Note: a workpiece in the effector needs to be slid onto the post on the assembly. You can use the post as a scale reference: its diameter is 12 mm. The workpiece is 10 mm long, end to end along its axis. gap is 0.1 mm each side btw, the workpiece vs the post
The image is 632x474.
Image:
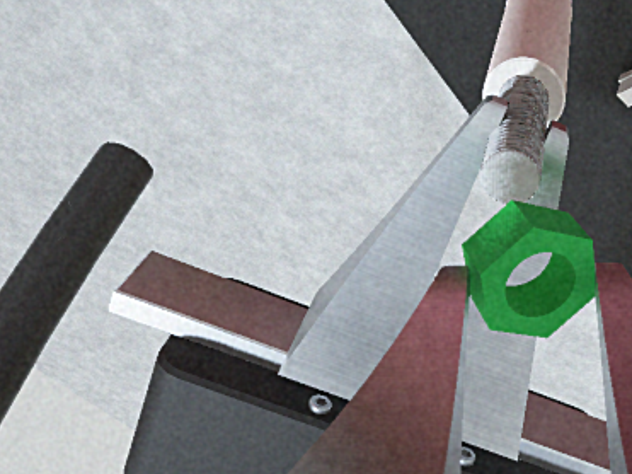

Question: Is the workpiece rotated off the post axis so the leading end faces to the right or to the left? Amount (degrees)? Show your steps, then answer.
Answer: Leading end at (518, 254)
10 mm back along its center line: (540, 284)
If it were straight, that would be at (514, 287)
The difference has a component of 25.1 px to the right
At about 6.16 px/mm, that's 25.1 / 6.16 = 4.1 mm
Its tail end leans asin(4.1 / 10) = 24° that way, so its leading end points to the left
Answer: 24 deg left

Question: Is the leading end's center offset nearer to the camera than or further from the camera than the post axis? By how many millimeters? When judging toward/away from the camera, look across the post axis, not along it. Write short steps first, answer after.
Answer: Leading end at (518, 254), post at (510, 178)
Gap along the axis ≈ 21.8 mm
Pushed straight on, it lands at (527, 194)
Its miss has a component of 12.7 px further from the camera
Scale that way ≈ 4.65 px/mm
Offset = 12.7 / 4.65 = 2.7 mm
Answer: 2.7 mm further

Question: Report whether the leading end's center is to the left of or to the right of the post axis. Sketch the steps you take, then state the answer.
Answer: Leading end at (518, 254), post at (510, 178)
Gap along the axis ≈ 21.8 mm
Pushed straight on, it lands at (527, 194)
Its miss has a component of 19.1 px to the right
Scale that way ≈ 5.25 px/mm
Offset = 19.1 / 5.25 = 3.6 mm
Answer: right

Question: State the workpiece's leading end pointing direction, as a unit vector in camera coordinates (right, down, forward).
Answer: [-0.35, -0.50, 0.79]
